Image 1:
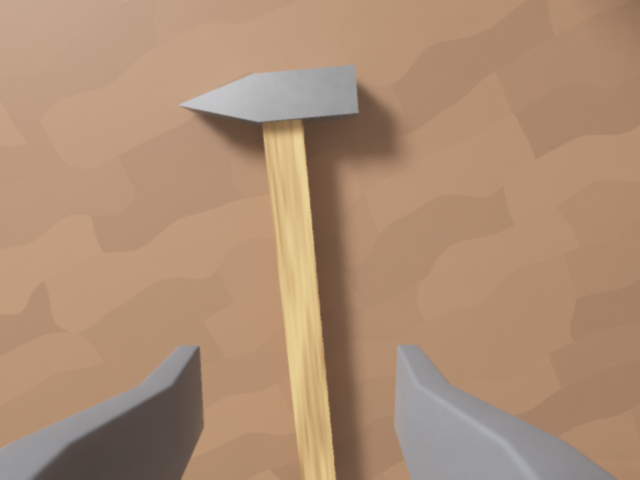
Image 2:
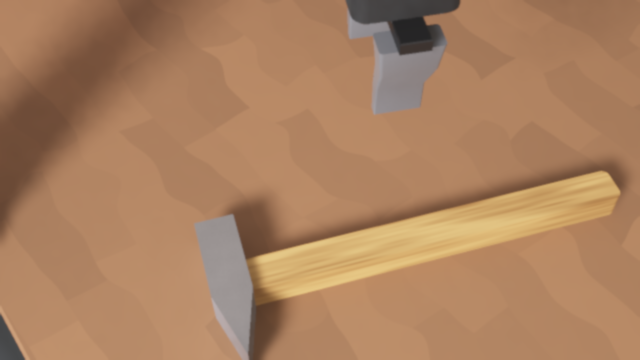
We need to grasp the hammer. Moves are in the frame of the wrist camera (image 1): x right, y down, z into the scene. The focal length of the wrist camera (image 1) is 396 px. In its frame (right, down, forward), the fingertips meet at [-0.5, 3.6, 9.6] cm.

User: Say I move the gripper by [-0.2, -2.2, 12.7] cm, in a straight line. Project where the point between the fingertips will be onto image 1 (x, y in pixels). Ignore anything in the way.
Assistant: [308, 264]

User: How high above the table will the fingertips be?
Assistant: 2.6 cm

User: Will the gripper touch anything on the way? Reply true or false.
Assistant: false

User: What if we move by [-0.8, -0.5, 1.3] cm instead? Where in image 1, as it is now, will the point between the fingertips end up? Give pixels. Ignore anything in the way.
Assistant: [271, 352]

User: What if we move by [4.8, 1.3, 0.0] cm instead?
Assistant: [496, 440]
